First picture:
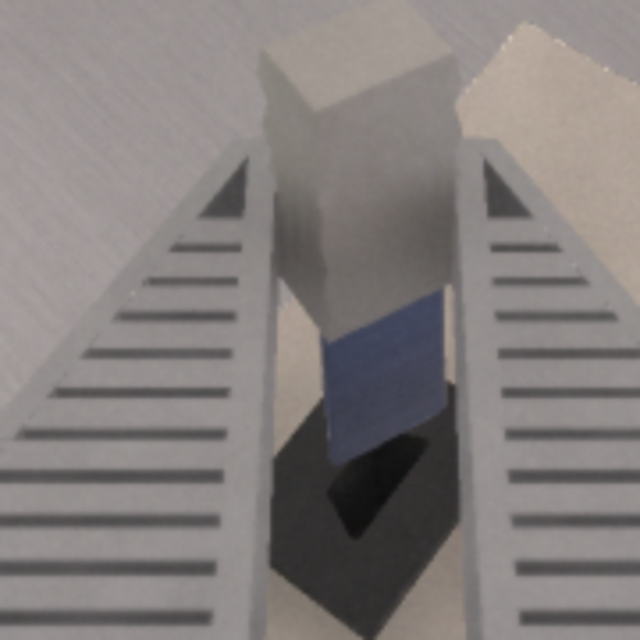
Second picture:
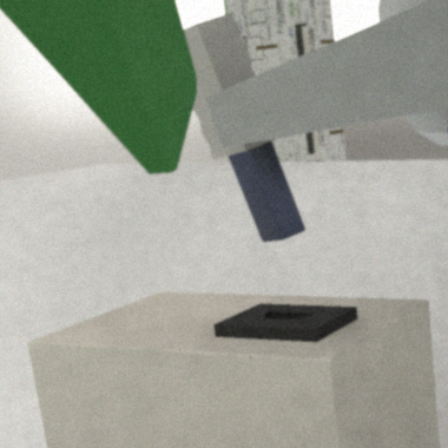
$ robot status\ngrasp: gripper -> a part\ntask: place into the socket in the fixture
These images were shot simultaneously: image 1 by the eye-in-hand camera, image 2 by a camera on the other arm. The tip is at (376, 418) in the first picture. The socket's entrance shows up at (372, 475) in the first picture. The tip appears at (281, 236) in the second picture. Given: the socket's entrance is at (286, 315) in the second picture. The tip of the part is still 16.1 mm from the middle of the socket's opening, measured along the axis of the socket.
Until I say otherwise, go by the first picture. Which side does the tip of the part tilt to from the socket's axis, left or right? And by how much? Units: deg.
Left, 2 degrees

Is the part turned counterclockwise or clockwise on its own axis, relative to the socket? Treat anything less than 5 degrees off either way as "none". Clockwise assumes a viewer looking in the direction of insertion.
Clockwise

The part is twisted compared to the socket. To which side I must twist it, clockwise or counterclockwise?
Counterclockwise

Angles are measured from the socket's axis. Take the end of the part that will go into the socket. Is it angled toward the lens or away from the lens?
Toward the lens

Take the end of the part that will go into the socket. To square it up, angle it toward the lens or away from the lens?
Away from the lens

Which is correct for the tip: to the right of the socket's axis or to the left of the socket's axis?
Right

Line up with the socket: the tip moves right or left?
Left

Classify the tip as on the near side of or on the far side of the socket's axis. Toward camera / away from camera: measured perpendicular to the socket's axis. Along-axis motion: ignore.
Near side
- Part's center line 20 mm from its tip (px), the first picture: (368, 264)
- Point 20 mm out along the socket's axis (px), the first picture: (362, 390)
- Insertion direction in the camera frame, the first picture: [0.05, 0.61, 0.79]
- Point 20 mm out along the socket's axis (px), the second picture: (274, 219)
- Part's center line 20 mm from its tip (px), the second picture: (244, 142)
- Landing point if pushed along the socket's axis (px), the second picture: (290, 313)
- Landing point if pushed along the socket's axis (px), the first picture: (383, 485)
